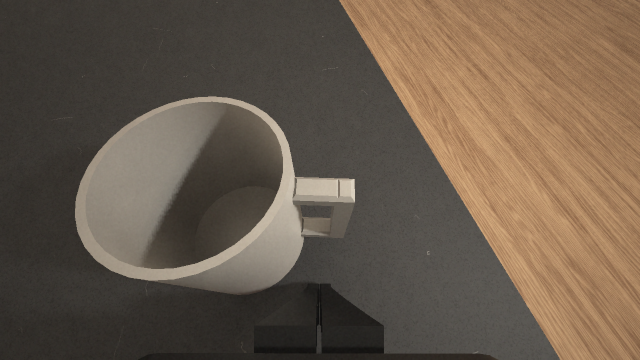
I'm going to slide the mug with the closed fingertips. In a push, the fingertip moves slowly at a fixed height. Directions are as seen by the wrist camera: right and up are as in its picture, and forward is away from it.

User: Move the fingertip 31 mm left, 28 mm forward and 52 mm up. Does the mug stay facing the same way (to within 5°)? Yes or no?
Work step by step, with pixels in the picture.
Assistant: The push goes from (319, 292) to (279, 207).
In the picture, it goes mostly up.
The center of mass is at (241, 215). Projected to the push's height, it's at (255, 231).
The push's line passes right of the center of mass.
Pushing up, right of the center of mass, turns it counterclockwise.
Answer: No
